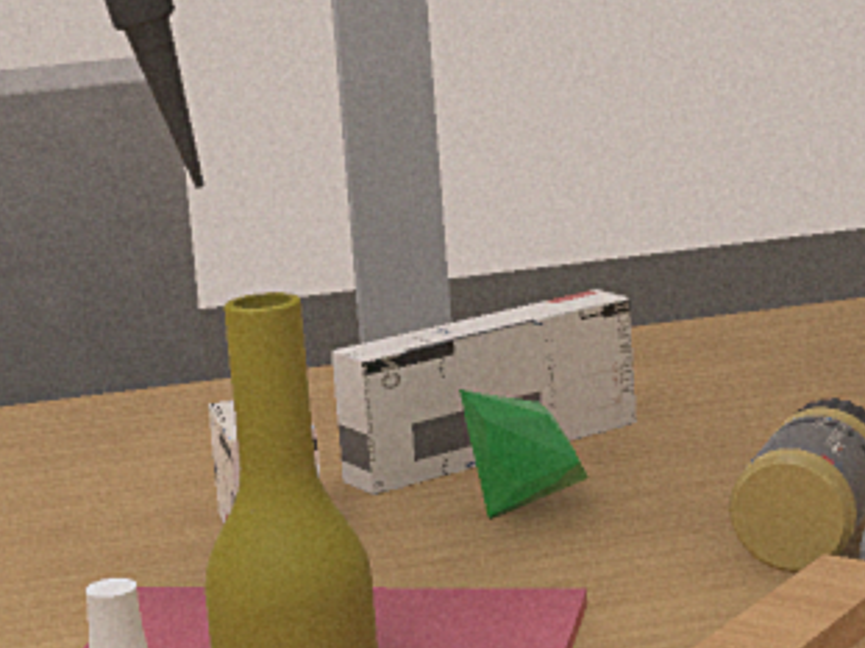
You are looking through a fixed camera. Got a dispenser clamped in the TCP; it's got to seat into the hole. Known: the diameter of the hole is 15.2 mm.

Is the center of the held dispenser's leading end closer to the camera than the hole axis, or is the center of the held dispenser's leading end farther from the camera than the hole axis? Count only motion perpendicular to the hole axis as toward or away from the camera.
closer

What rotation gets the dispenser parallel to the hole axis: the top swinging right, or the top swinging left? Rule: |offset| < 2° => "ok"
right

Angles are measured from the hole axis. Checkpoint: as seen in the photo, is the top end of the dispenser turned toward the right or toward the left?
left

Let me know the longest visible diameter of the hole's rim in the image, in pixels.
59 px

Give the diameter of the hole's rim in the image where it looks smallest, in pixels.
13 px

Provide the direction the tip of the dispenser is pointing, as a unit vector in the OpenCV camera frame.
[0.29, 0.93, 0.21]

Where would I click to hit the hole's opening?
(262, 301)

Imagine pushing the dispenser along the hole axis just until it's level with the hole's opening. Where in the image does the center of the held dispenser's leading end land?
(212, 316)

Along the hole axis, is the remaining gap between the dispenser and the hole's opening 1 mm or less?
no

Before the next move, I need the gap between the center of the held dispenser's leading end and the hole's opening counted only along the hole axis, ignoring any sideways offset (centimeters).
3.29 cm

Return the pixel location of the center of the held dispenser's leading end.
(200, 187)

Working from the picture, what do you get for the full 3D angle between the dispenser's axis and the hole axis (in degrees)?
12°
